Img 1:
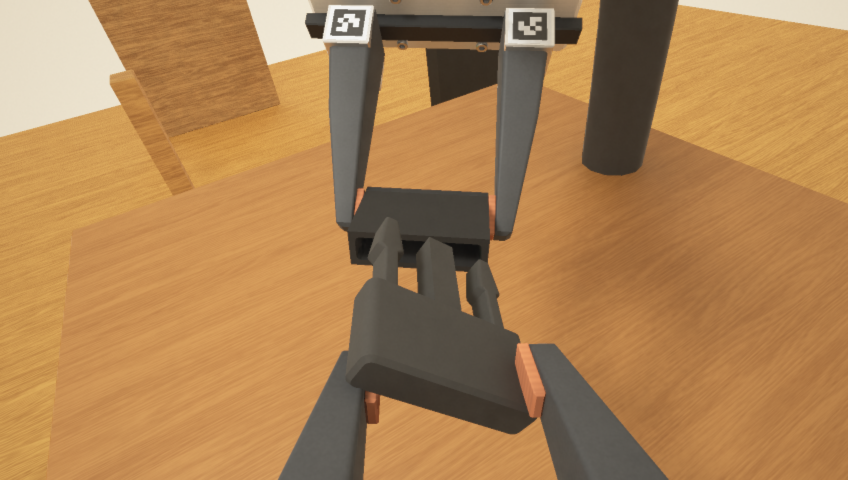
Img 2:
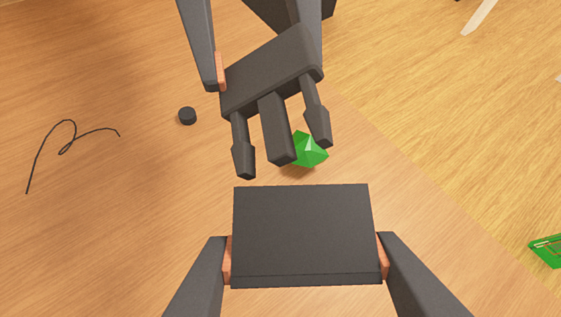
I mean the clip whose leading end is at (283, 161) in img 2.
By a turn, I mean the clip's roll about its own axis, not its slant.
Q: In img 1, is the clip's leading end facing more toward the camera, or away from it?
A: Away
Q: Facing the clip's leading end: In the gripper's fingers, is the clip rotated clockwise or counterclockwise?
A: Counterclockwise
